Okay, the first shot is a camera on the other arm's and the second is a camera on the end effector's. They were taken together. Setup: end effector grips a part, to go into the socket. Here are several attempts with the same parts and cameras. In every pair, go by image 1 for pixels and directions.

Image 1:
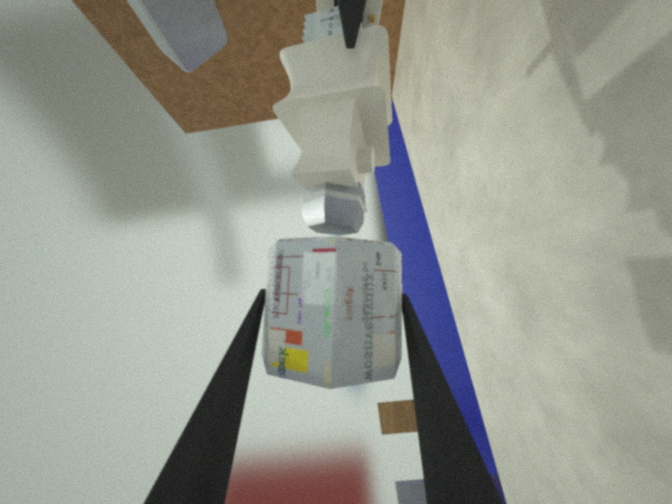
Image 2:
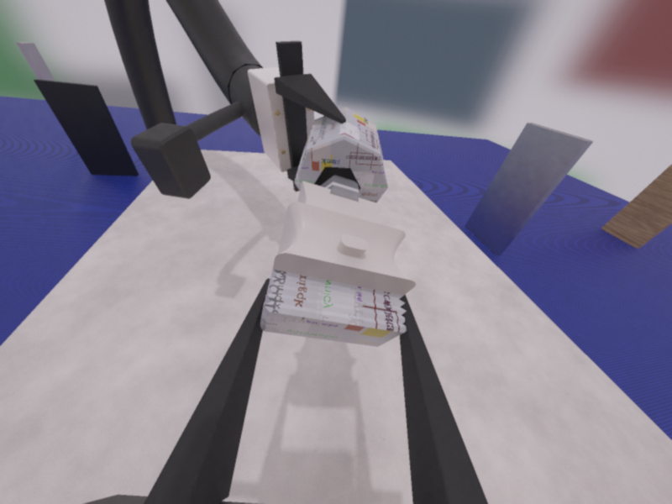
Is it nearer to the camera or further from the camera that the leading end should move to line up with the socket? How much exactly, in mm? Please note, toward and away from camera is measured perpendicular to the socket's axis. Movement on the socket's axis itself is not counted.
Nearer, 1 mm

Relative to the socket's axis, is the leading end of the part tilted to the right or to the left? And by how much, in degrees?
Left, 2°

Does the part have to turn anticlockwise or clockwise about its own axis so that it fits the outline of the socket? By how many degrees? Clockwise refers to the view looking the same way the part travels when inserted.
Anticlockwise, 16°

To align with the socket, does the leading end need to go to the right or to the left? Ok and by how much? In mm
Right, 2 mm

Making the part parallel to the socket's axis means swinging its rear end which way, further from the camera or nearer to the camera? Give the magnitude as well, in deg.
Nearer, 1°

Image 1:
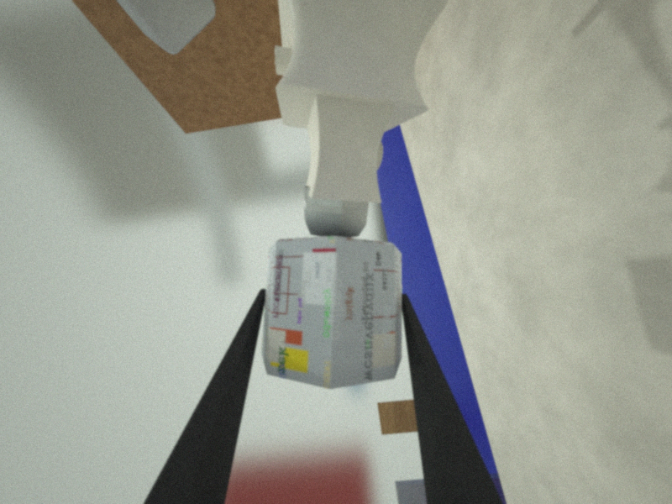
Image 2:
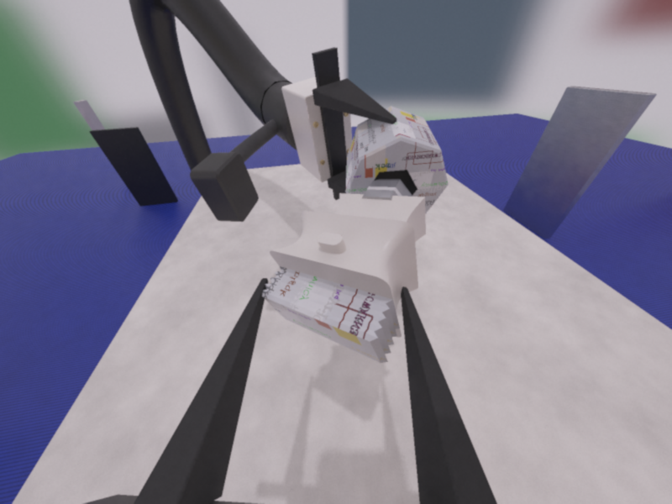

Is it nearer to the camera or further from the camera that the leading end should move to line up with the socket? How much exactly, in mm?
Further, 1 mm

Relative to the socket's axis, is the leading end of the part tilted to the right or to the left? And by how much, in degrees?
Left, 2°

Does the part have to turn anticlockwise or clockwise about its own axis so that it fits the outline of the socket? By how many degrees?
Clockwise, 11°

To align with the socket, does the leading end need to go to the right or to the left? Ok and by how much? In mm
Right, 2 mm

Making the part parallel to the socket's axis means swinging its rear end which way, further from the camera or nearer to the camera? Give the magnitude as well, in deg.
Further, 25°

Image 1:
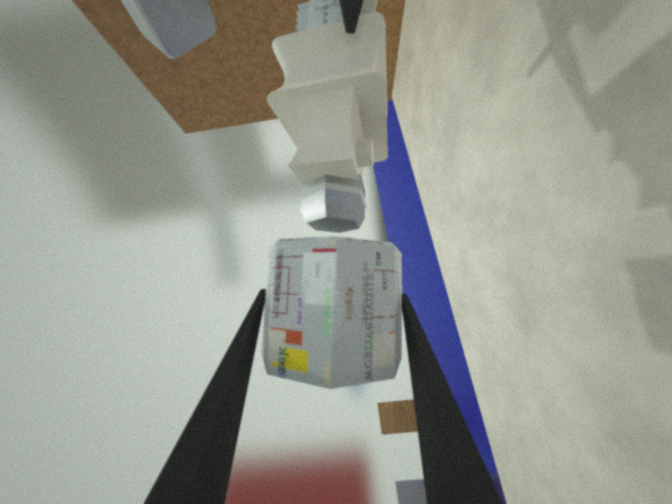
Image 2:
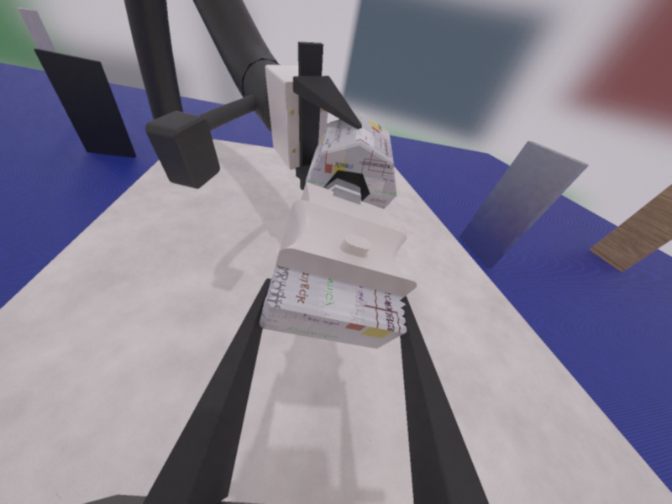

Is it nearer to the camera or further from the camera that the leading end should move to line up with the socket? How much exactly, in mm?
Further, 4 mm

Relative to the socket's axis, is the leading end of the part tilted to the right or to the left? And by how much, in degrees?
0°

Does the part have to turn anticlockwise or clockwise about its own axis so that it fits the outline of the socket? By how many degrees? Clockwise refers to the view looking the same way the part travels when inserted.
Anticlockwise, 14°

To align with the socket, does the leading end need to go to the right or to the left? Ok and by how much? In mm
Right, 2 mm

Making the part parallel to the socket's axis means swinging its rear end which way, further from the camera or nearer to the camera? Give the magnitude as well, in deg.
Nearer, 3°
